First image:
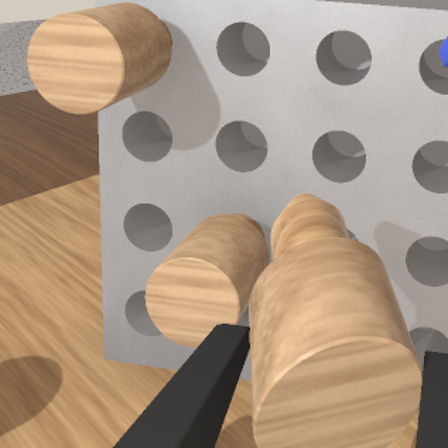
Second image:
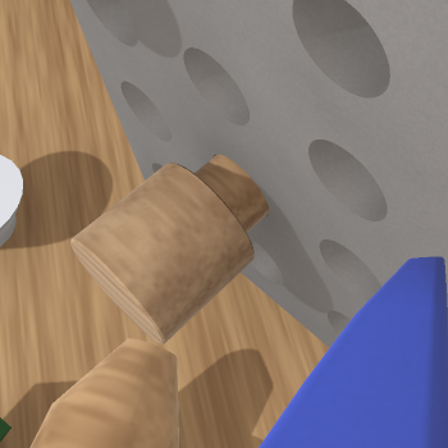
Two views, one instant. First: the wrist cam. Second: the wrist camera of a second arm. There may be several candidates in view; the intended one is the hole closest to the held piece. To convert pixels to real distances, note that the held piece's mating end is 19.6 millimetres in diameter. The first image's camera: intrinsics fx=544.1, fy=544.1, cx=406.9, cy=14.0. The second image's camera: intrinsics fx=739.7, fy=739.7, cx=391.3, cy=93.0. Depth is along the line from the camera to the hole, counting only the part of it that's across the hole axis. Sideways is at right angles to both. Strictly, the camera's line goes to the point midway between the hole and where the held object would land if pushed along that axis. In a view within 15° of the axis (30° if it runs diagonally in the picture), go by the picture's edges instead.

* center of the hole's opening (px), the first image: [339, 156]
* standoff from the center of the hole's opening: 45.3 mm
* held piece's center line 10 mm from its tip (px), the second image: [122, 414]
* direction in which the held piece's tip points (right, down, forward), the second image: [0.27, -0.80, 0.54]
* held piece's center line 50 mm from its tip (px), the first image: [332, 356]
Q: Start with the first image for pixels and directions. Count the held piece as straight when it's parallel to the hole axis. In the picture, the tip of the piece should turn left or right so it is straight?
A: right
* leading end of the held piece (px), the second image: [152, 348]
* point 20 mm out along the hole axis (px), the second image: [272, 252]
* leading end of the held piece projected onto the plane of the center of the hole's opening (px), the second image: [345, 167]
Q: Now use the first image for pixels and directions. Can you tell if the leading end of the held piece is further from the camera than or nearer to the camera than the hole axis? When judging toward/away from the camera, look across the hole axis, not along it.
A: nearer
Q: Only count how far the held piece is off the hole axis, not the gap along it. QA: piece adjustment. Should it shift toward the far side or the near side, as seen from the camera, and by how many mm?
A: Far side, 4.0 mm
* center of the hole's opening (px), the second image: [346, 181]
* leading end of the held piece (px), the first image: [303, 205]
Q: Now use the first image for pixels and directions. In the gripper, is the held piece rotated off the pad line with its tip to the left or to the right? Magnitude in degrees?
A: left, 23.4°
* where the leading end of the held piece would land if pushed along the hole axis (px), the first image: [339, 145]
